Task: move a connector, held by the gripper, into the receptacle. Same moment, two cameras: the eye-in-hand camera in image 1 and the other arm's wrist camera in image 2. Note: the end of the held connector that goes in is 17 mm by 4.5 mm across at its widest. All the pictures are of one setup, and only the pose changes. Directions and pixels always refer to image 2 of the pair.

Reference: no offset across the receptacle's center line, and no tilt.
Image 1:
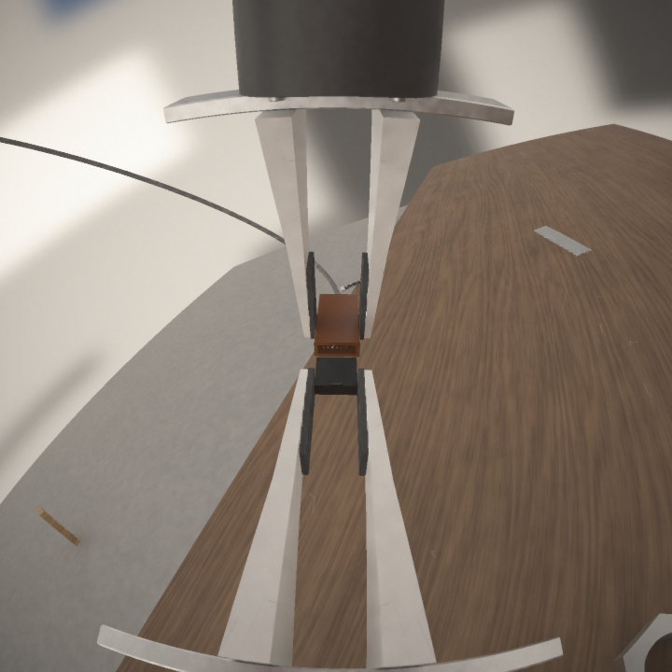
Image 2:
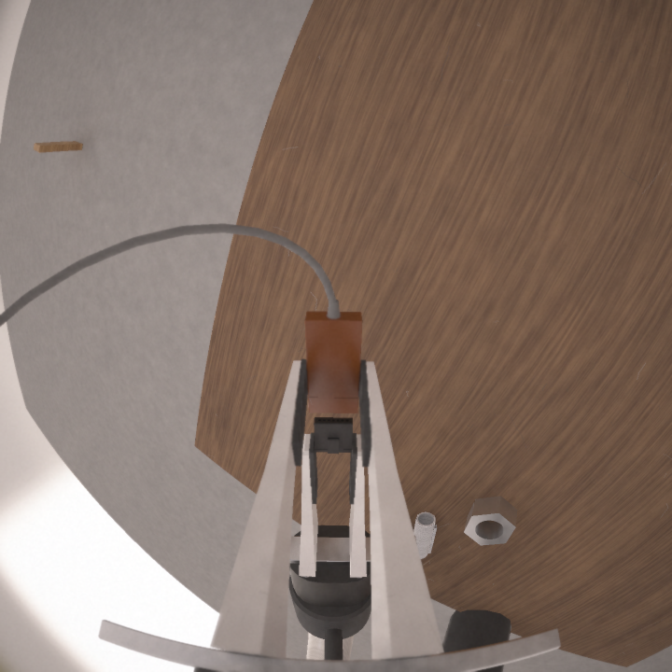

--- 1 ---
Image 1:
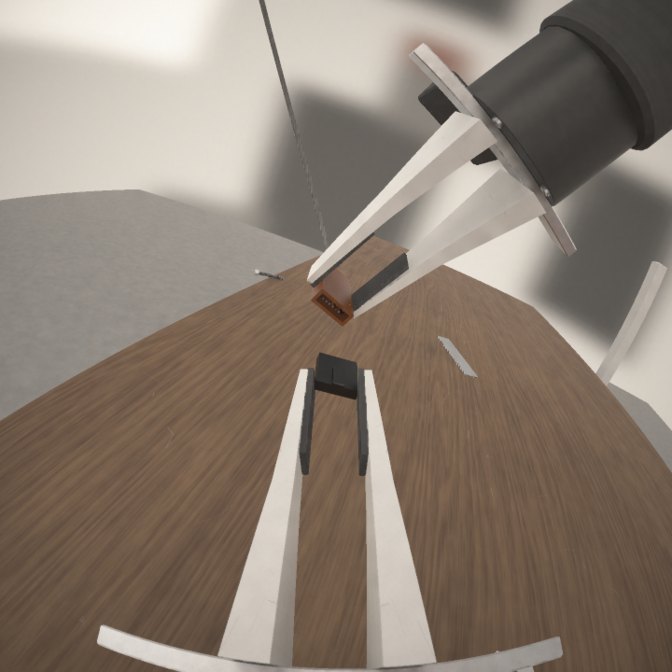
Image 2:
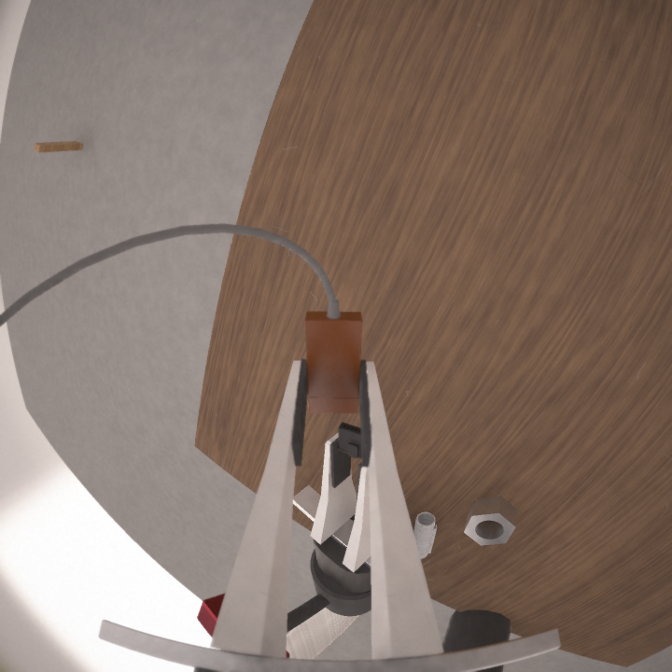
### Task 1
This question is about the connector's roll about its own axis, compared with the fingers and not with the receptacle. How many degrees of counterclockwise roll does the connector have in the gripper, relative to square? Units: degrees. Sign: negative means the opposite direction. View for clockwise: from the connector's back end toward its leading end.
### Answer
-19

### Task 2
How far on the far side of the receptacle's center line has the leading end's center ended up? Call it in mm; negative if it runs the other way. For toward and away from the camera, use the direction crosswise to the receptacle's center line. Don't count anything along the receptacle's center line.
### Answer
9.5

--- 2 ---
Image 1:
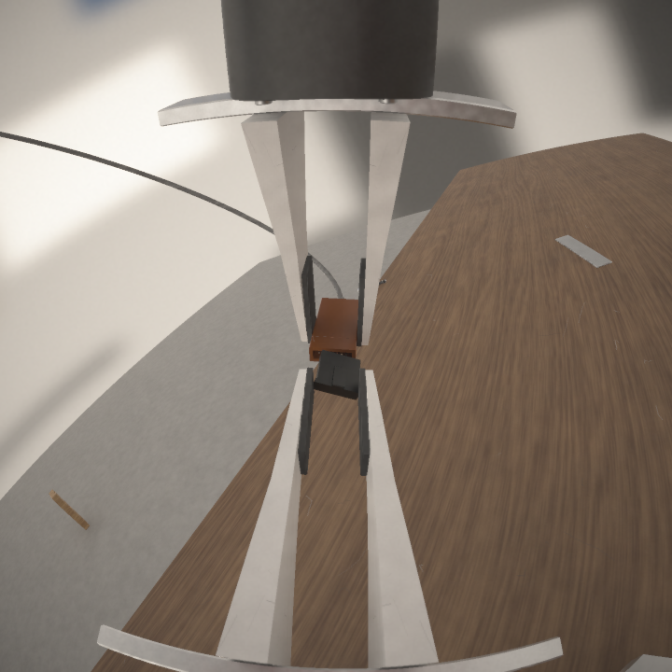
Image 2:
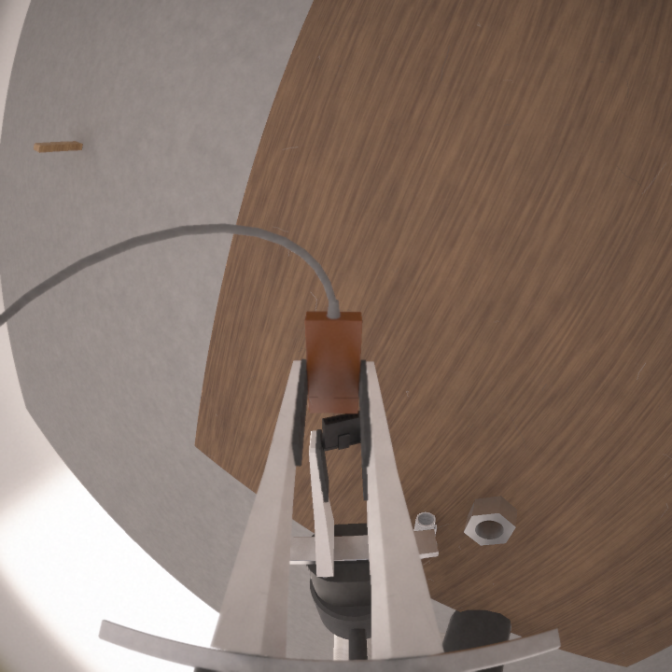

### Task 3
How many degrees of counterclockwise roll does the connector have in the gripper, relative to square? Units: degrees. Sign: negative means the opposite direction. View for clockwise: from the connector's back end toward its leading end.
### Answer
-16

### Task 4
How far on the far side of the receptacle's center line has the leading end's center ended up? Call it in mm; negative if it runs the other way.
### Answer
-2.5

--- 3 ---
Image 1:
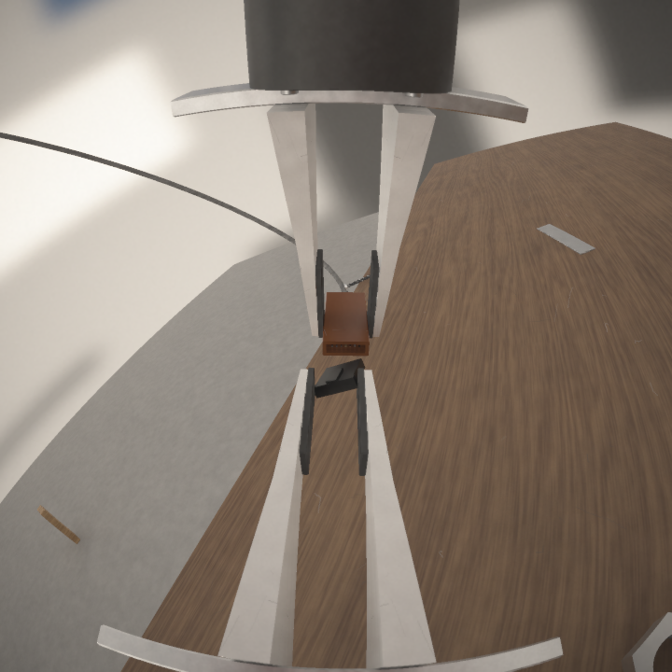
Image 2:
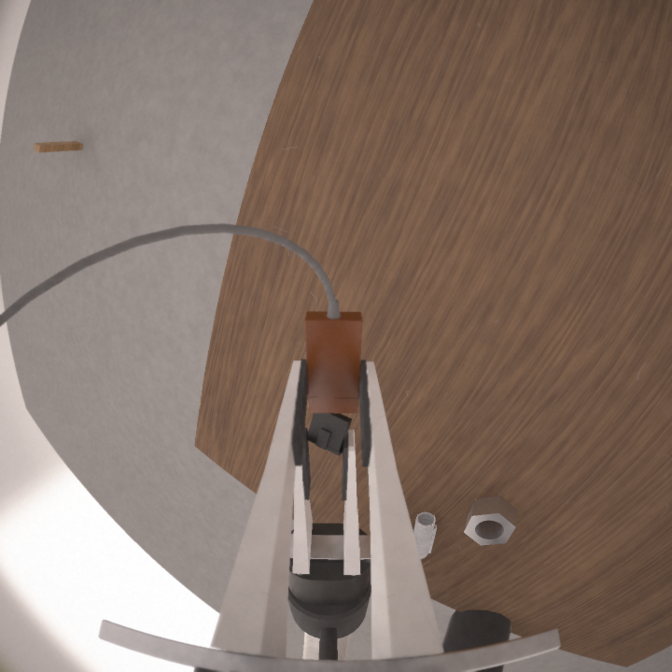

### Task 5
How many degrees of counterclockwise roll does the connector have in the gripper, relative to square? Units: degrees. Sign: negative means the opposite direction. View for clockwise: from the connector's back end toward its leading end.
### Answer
25

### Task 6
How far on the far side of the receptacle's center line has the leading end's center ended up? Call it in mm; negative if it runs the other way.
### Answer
4.7

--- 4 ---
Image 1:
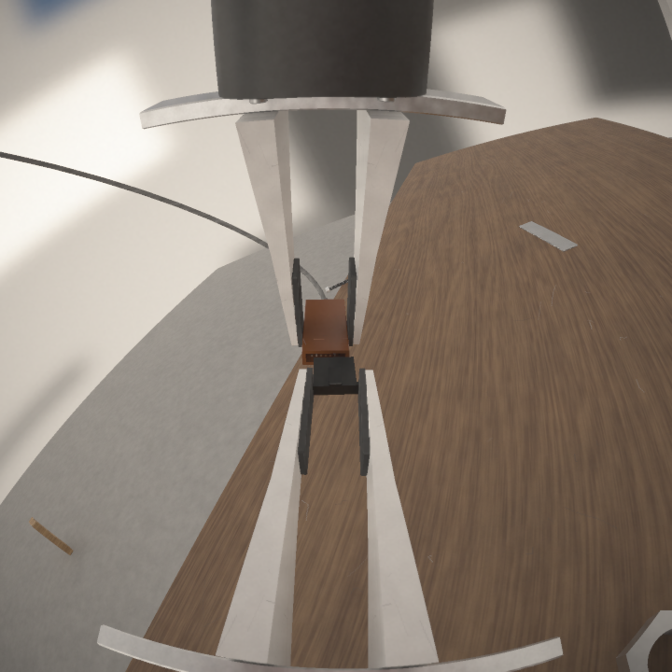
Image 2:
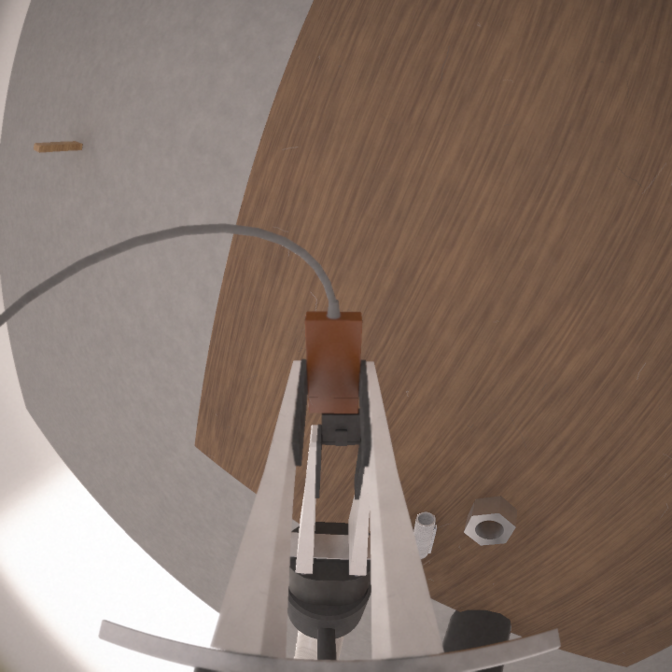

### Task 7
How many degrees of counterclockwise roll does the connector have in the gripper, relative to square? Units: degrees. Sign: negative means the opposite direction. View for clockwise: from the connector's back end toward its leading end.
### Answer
0

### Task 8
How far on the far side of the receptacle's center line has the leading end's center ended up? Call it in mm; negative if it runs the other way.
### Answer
-0.1

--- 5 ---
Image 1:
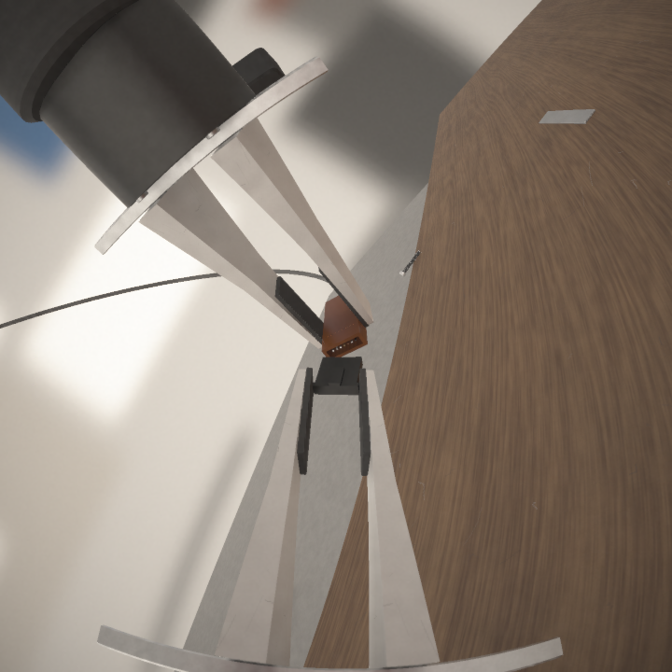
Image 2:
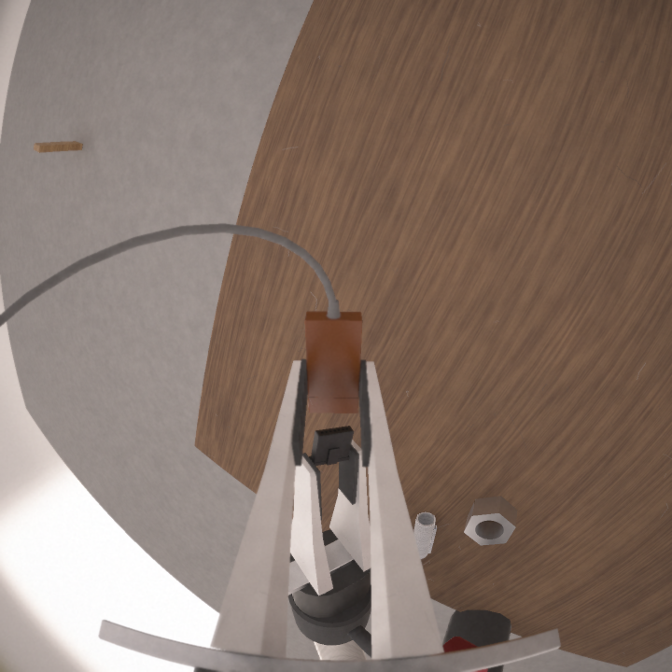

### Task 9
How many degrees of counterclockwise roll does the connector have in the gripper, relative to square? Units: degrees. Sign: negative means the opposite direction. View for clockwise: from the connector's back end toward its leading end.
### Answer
10

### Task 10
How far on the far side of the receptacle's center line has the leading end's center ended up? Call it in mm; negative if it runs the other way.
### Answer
-2.3
